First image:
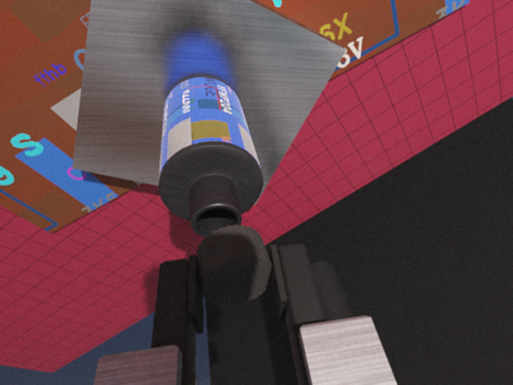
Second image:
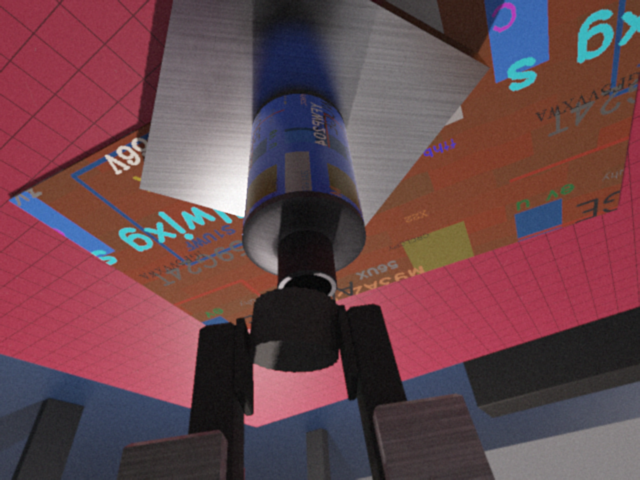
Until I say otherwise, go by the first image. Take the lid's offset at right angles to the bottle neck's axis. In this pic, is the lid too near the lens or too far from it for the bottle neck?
Too far
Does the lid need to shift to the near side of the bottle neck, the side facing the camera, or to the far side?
near
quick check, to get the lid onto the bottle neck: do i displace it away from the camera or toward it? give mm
toward the camera, 5 mm
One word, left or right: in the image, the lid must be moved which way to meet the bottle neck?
left
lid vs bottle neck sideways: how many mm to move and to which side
4 mm, left
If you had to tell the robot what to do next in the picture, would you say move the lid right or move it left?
I'd say move it left.
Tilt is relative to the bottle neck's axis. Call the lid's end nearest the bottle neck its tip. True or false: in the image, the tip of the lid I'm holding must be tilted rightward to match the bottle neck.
True
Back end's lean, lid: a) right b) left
a
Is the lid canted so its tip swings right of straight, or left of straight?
Left
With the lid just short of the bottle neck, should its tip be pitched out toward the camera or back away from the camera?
Out toward the camera
